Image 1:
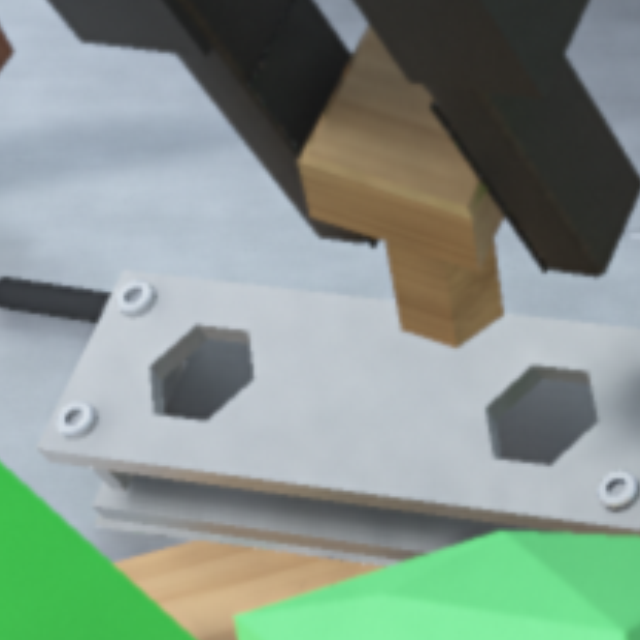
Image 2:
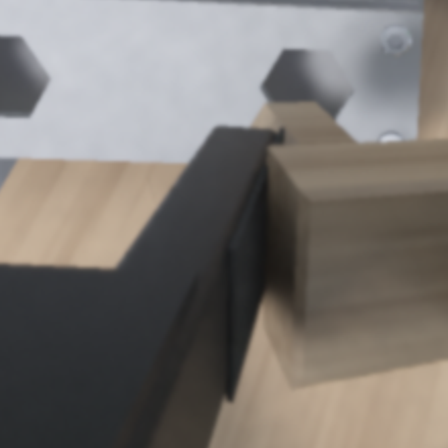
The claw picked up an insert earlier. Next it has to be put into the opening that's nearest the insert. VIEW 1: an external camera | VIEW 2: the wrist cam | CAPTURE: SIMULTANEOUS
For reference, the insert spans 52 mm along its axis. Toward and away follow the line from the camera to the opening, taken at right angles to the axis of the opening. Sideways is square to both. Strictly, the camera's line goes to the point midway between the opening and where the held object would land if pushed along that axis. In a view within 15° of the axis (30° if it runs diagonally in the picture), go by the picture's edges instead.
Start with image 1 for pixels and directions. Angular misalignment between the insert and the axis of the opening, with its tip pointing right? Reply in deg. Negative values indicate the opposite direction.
-12
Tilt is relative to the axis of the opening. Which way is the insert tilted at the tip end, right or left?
Left
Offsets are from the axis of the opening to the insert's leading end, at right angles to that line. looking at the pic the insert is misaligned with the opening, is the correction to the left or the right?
to the right
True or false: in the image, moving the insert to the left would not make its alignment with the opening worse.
False
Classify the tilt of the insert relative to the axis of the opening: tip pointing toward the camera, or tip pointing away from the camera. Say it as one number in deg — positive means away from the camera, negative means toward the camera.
16
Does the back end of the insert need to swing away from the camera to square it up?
Yes
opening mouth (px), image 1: [541, 414]
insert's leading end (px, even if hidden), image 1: [449, 300]
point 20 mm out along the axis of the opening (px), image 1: [490, 344]
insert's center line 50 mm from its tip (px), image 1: [421, 120]
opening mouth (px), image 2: [307, 89]
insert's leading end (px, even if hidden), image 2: [287, 143]
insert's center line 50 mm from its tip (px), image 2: [395, 277]
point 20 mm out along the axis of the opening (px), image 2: [297, 114]
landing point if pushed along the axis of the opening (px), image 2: [305, 95]
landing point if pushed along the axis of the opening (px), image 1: [536, 421]
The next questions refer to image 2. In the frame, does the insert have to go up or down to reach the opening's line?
It has to go up in the frame.
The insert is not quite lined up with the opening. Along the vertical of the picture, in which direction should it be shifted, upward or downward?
Upward
